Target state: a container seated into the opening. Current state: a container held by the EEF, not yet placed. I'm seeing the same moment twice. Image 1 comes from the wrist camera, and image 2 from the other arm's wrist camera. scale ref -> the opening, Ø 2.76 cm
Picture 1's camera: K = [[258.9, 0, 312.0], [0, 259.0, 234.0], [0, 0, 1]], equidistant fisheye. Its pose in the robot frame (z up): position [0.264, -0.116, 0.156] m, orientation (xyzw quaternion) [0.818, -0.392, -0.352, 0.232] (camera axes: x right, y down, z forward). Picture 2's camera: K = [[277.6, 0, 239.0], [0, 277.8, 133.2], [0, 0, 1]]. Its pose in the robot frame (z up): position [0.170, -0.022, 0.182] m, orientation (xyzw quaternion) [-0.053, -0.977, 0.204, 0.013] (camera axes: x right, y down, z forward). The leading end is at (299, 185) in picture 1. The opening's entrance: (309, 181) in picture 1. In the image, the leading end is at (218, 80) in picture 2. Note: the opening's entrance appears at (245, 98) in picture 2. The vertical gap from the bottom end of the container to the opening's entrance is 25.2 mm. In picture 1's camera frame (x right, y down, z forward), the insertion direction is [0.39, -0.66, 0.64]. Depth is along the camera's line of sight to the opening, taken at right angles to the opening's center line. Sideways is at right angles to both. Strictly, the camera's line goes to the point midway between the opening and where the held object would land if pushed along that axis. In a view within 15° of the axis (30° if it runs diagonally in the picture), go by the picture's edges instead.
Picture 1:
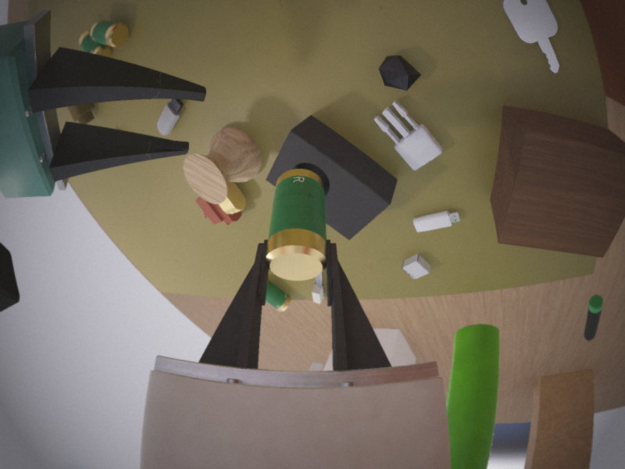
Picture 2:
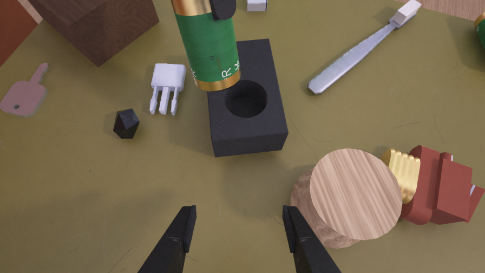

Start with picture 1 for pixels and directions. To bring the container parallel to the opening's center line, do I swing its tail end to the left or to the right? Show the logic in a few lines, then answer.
Leading end at (299, 185)
30 mm back along its center line: (297, 229)
If it were straight, that would be at (271, 221)
The difference has a component of 25.9 px to the right
At about 2.24 px/mm, that's 25.9 / 2.24 = 11.6 mm
Its tail end leans asin(11.6 / 30) = 23° that way, so its leading end points to the left
So: Left
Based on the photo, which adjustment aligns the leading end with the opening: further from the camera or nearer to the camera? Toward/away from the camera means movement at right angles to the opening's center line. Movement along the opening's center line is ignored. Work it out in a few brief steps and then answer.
Picture 1: leading end at (299, 185), opening at (309, 181)
Picture 2: leading end at (218, 80), opening at (245, 98)
Let g be the gap along the axis, d the offset away from picture 1's camera, and s the offset to the right in picture 1
s ≈ -2.9 mm
In picture 1 it looks 4.6 mm out along the axis: 0.65 g + 0.76 d + 0.01 s = 4.6
In picture 2 it looks -15.1 mm across the axis (right is positive): 0.99 d - 0.11 s = -15.1
Solving: g = 25.3 mm, d = -15.6 mm
So: Further
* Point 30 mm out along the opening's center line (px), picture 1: (287, 209)
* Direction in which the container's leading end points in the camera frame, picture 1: [0.00, -0.78, 0.63]
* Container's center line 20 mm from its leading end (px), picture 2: (210, 46)
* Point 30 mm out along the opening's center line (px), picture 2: (247, 69)
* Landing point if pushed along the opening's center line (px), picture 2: (221, 103)
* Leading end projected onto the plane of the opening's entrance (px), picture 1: (318, 163)
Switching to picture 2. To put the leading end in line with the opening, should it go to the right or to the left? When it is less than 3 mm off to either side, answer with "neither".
Right
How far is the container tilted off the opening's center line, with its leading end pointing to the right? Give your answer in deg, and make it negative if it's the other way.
8
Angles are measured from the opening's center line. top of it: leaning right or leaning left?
left
